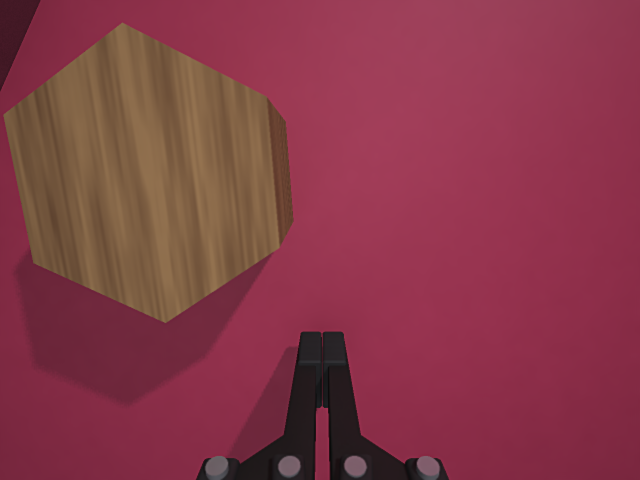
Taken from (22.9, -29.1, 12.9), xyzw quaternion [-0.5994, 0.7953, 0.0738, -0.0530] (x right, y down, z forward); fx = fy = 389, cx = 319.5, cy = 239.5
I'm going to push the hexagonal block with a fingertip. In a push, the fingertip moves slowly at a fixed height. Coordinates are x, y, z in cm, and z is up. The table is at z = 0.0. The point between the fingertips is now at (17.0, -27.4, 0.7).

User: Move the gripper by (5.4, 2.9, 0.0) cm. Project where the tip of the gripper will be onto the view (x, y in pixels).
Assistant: (188, 225)

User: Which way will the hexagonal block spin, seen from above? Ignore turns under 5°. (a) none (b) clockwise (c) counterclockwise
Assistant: b
